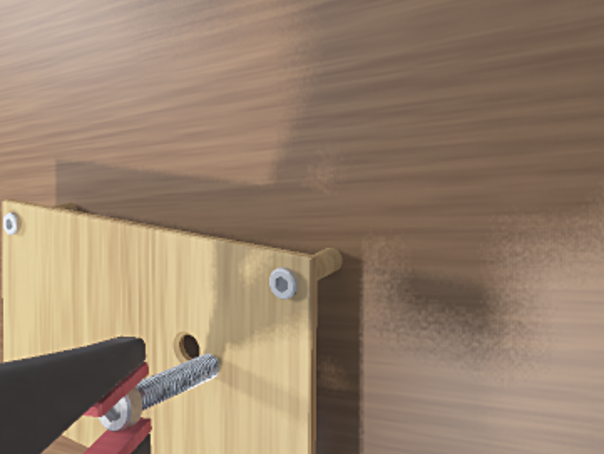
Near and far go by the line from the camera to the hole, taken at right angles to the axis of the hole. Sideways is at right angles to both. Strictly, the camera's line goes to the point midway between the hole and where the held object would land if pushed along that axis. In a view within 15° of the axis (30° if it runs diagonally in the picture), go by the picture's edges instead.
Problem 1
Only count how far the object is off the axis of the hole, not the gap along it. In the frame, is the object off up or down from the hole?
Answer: down

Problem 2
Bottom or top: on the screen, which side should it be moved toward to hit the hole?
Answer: top

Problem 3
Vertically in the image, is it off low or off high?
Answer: Low

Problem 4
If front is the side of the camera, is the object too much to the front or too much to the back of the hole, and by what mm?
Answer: Too much to the front, 4.6 mm.

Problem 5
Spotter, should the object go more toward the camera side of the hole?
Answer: No

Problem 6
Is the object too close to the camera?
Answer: Yes.

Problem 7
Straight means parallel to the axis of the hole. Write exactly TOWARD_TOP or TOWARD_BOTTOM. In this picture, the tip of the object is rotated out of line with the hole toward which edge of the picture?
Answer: TOWARD_BOTTOM

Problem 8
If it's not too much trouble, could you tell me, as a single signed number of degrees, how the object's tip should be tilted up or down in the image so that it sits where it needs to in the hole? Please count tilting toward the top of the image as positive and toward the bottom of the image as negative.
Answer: +4°

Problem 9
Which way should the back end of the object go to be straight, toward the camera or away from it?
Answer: Away from the camera, by 9°.
